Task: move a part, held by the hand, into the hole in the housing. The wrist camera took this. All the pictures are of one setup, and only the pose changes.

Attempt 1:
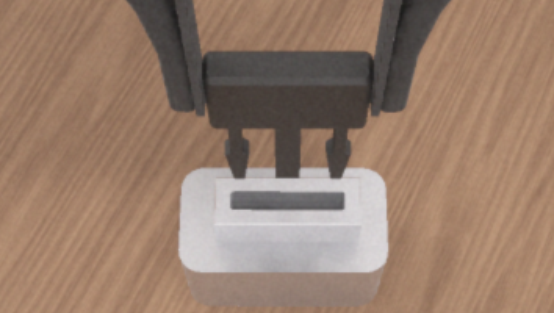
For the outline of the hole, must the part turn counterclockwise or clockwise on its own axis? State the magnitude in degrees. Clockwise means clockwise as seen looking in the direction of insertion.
0.0 deg
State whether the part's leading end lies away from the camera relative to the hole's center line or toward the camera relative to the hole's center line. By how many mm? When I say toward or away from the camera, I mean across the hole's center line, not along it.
0.0 mm
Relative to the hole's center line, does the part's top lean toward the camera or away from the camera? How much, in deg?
0.0 deg
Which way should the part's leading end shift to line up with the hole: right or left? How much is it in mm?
0.0 mm
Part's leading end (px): (287, 170)
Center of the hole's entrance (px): (287, 200)

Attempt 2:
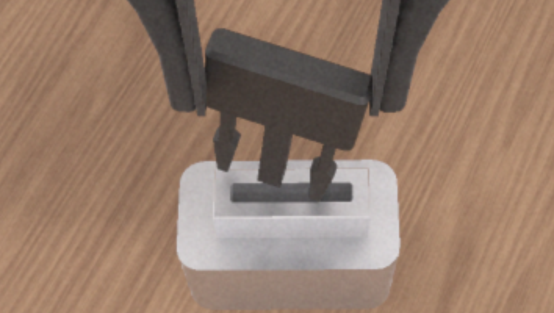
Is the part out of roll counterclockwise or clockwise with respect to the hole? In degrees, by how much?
Clockwise, 16.5 deg
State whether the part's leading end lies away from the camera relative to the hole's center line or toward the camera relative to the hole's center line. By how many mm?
Away, 2.3 mm
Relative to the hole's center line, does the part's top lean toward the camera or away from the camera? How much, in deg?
Away, 0.9 deg
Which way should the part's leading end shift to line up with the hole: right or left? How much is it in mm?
Right, 4.4 mm
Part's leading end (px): (270, 177)
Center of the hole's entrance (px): (291, 192)
